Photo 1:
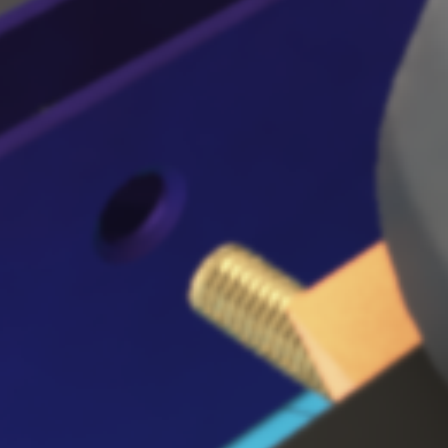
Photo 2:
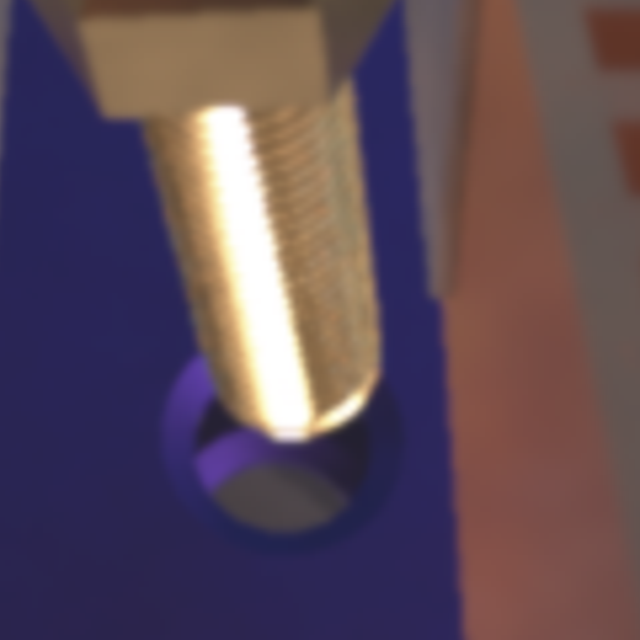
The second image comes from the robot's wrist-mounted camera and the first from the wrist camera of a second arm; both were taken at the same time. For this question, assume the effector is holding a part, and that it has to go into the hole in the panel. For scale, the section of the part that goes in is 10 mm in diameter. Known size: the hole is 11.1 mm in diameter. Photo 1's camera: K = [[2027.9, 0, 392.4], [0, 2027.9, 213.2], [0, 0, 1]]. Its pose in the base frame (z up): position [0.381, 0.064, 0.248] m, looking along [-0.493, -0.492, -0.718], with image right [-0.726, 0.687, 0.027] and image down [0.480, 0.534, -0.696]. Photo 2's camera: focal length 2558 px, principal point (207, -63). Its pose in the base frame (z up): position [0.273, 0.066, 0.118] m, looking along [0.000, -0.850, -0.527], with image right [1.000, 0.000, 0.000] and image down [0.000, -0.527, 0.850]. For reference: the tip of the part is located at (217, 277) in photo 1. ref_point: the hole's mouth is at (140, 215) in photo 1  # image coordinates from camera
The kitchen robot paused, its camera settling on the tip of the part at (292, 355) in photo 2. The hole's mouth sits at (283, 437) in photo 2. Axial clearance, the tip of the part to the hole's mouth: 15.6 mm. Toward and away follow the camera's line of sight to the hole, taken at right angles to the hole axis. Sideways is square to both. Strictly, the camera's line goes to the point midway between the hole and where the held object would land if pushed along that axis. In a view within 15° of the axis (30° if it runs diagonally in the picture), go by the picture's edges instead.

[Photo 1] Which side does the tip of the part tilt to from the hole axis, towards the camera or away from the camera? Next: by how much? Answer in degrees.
2° towards
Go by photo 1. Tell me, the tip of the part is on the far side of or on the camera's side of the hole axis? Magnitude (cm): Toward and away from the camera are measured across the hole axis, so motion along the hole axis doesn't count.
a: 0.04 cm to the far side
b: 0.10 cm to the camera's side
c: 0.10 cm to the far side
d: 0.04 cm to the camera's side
b
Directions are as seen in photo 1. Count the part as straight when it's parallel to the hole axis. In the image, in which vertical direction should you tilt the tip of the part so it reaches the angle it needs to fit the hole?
Up
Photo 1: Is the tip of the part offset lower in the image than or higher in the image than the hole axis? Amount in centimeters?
0.04 cm higher
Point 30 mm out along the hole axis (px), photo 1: (296, 348)
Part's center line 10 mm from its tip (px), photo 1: (276, 317)
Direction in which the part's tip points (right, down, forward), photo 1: [-0.76, -0.47, 0.45]
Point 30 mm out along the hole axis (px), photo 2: (297, 229)
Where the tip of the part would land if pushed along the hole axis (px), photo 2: (285, 453)
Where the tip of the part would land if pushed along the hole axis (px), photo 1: (138, 210)
